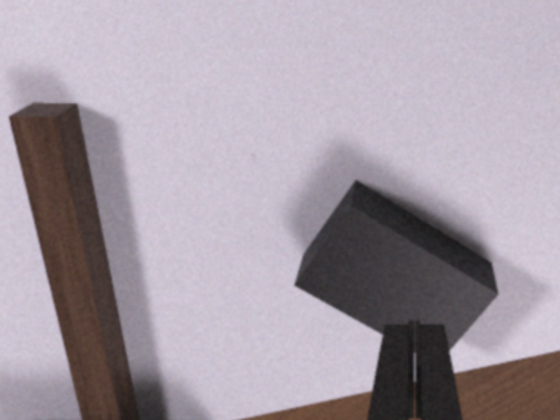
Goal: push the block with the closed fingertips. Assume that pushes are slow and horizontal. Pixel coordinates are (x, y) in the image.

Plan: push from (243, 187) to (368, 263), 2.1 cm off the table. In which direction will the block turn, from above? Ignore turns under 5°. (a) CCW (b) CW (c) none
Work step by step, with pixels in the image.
In the image, it goes mostly right.
The center of mass is at (397, 273). Projected to the push's height, it's at (396, 278).
The push's line passes through the center of mass.
Pushing right, through the center of mass, slides it with almost no turn.
Answer: c
